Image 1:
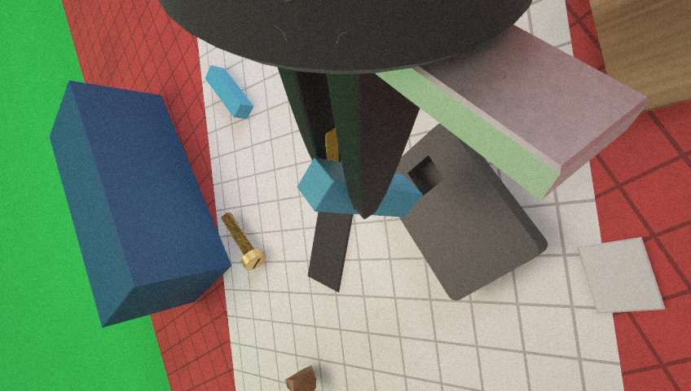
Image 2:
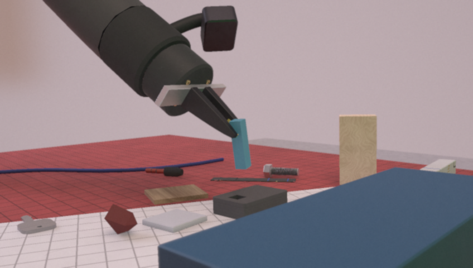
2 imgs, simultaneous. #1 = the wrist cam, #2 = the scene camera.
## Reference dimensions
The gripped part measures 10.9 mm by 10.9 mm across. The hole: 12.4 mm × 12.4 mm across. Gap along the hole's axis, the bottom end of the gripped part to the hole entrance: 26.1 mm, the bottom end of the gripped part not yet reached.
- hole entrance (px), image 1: (425, 175)
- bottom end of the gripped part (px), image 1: (404, 196)
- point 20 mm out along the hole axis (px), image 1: (401, 175)
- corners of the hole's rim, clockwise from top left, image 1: (407, 173), (428, 155), (444, 178), (422, 196)
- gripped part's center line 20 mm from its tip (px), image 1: (369, 191)
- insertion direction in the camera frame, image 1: [0.62, -0.04, 0.78]
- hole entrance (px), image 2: (237, 197)
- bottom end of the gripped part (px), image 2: (243, 167)
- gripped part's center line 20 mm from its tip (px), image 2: (240, 146)
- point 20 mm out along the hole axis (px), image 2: (236, 175)
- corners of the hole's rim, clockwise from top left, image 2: (227, 197), (236, 194), (246, 196), (237, 199)
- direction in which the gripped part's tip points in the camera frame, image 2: [0.13, 0.97, 0.21]
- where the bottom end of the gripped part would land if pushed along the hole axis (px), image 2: (244, 195)
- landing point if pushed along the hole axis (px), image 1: (435, 193)
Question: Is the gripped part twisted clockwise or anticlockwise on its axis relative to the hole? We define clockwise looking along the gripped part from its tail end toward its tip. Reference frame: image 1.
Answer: anticlockwise
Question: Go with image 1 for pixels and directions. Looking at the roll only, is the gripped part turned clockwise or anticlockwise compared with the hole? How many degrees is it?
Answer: anticlockwise, 15°
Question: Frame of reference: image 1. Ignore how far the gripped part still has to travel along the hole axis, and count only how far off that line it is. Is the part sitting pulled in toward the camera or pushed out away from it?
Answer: Pulled in toward the camera, 4.4 mm.
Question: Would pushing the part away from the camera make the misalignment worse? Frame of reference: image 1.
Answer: No
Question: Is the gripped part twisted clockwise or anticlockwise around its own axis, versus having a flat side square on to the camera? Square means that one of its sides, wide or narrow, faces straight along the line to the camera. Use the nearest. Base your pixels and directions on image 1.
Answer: clockwise
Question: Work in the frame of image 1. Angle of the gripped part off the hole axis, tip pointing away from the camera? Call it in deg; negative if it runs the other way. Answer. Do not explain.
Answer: -4
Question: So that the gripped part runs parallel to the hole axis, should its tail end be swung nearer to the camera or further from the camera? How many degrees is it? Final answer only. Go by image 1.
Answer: nearer, 4°
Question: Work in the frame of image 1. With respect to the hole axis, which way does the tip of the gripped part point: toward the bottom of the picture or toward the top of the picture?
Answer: down
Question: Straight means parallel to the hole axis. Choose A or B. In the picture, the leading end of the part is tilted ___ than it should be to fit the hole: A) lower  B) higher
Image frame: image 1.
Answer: A
